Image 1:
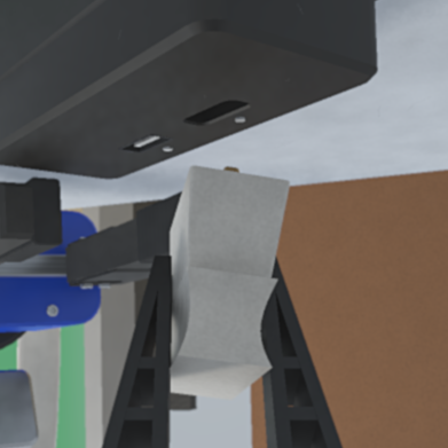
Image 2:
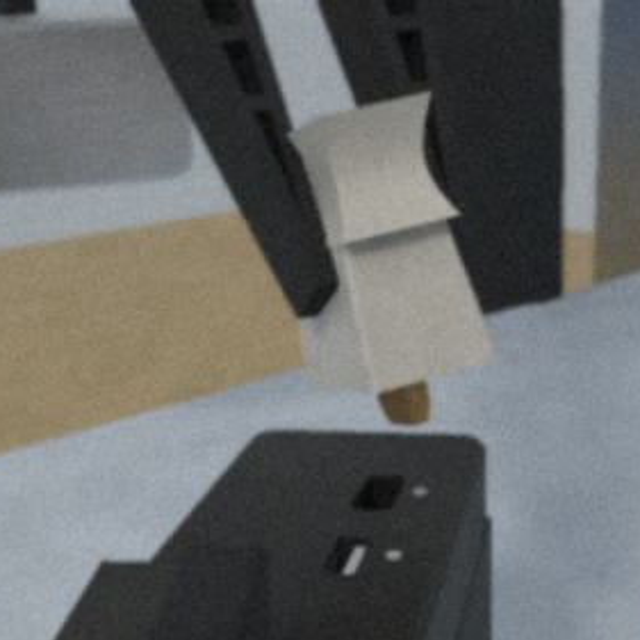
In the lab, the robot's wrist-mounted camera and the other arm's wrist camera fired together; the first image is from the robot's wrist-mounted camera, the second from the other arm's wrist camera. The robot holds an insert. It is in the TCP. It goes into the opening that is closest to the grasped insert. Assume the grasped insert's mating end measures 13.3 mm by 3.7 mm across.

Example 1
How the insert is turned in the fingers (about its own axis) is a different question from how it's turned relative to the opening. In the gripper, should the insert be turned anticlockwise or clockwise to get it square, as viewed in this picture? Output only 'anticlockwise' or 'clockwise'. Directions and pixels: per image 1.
anticlockwise
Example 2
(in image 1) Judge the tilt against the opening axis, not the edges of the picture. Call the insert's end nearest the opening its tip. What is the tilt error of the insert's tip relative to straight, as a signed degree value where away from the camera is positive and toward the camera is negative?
+14°
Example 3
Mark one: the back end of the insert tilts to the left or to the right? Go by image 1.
left
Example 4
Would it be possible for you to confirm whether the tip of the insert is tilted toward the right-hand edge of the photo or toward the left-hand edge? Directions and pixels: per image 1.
It is tilted toward the right-hand edge.
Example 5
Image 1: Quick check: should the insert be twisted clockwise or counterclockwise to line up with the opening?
clockwise
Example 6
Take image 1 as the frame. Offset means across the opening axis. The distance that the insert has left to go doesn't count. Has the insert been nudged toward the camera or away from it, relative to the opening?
Away from it
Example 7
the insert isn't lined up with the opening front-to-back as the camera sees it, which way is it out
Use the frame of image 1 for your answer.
back, away from the camera
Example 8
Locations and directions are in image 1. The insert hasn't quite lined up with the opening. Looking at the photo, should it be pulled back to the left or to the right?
It should be pulled back to the left.
